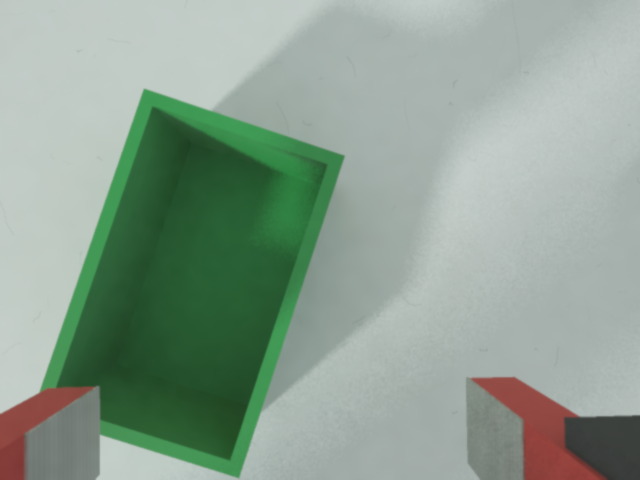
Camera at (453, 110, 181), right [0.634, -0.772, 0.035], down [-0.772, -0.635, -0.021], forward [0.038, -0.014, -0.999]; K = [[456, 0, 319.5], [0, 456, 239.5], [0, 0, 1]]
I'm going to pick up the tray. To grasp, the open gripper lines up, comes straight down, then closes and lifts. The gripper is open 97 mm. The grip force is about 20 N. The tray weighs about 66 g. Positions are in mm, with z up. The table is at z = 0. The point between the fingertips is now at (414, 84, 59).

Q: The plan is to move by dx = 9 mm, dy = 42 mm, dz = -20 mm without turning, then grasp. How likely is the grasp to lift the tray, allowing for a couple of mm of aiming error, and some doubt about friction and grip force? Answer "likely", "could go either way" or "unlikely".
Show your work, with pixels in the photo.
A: Open fingertips: (42, 292) and (358, 287)
Their height above the table: 39 mm
Way in: clear.
The fingers overlap it by 10 mm from their tips.
Width at the pads: 71 mm
Once gripped, the pads press on it about 15° from head-on.
Weight: about 66 g
Center of mass: (211, 276), 4 mm horizontally from the middle of where it's gripped
The pads can hold that.
Answer: likely

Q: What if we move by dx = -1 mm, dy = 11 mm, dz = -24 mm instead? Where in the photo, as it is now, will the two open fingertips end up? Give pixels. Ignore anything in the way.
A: (102, 380) and (409, 373)

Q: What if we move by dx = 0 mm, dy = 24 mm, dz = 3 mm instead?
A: (22, 375) and (400, 367)

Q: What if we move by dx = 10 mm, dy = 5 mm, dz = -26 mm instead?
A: (145, 363) and (446, 356)
